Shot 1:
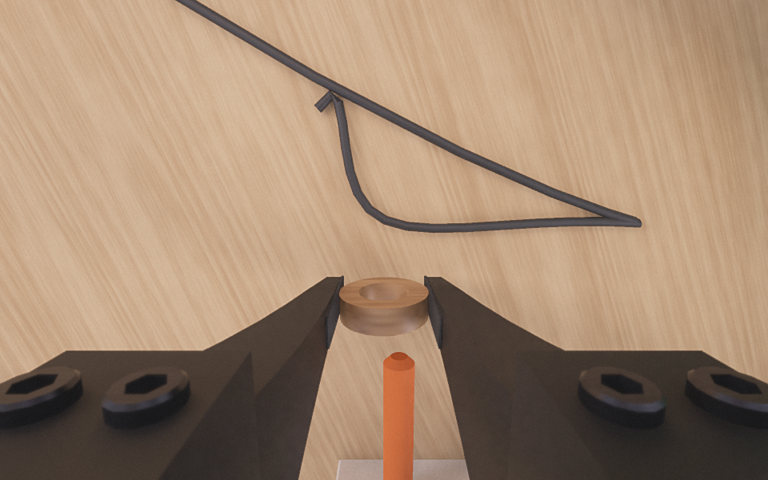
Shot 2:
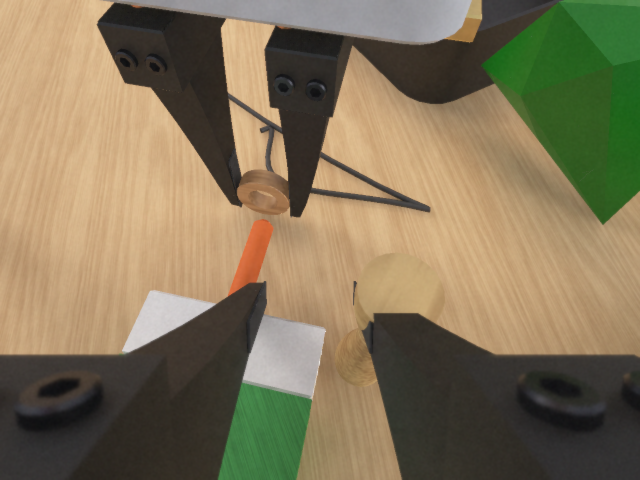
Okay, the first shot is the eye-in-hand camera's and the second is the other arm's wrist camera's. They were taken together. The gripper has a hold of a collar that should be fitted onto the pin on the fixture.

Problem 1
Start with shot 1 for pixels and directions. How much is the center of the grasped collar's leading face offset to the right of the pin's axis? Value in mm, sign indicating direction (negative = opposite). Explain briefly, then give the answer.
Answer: Leading end at (384, 316), pin at (399, 356)
Gap along the axis ≈ 11.2 mm
Pushed straight on, it lands at (384, 355)
Its miss has a component of 14.9 px to the left
Scale that way ≈ 3.66 px/mm
Offset = 14.9 / 3.66 = 4.1 mm
So: -4.1
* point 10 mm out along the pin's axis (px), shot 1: (399, 321)
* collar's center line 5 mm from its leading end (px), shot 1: (383, 298)
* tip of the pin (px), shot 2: (264, 222)
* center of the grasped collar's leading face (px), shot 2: (262, 200)
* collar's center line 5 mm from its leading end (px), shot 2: (265, 191)
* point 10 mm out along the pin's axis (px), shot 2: (271, 203)
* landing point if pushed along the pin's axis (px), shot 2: (255, 221)
